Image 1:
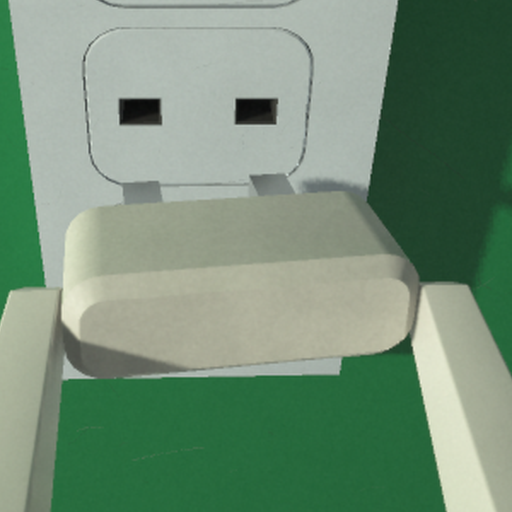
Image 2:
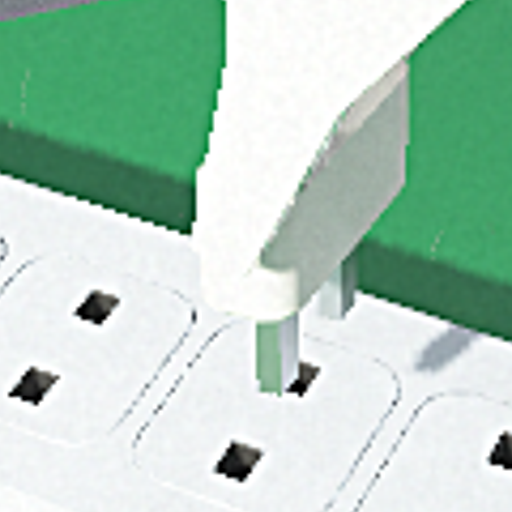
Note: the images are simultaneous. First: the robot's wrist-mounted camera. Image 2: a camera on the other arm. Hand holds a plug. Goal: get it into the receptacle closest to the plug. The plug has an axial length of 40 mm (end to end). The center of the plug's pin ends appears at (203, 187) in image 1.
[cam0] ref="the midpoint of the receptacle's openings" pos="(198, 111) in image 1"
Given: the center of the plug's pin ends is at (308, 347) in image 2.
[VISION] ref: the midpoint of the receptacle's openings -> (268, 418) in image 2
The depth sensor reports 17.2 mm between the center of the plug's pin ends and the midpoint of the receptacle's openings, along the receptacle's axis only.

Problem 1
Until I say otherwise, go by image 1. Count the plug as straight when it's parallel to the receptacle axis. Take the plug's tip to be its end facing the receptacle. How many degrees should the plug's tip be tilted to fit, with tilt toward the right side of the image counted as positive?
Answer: 6°

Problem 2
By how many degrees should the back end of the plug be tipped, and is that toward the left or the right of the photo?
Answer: 6°, toward the left.

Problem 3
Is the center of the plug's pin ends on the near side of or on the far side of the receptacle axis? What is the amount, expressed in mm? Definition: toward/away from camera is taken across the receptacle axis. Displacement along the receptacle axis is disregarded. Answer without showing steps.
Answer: far side, 6 mm

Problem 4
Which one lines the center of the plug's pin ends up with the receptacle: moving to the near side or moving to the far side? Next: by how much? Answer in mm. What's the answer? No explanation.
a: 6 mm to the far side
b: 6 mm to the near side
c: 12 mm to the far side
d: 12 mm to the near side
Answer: b

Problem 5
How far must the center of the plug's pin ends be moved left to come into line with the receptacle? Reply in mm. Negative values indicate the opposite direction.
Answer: 0

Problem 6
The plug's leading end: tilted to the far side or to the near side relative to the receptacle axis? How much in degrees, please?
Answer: far side, 8°

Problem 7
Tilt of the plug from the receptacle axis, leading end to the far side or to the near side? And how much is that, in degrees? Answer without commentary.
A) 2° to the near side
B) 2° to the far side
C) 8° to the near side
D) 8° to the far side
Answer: D

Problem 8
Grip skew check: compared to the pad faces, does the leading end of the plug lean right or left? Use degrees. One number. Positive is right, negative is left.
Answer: -6

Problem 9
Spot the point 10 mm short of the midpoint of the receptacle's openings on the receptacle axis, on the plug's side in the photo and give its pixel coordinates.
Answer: (199, 138)

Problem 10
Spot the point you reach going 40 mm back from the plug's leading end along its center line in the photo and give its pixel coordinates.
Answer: (248, 326)

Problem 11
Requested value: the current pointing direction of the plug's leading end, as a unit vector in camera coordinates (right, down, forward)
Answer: [-0.14, -0.40, 0.90]

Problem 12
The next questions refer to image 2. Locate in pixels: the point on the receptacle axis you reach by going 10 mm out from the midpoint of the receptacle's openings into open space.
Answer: (271, 372)

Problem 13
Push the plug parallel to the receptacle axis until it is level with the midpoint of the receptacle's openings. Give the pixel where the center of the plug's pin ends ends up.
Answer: (301, 427)

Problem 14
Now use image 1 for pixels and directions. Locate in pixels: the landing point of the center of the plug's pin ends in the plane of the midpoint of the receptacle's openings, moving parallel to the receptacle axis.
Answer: (200, 137)

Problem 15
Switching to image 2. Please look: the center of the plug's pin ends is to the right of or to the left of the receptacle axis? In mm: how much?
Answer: right, 5 mm

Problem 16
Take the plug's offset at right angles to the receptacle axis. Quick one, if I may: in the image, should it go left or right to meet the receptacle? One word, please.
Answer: left
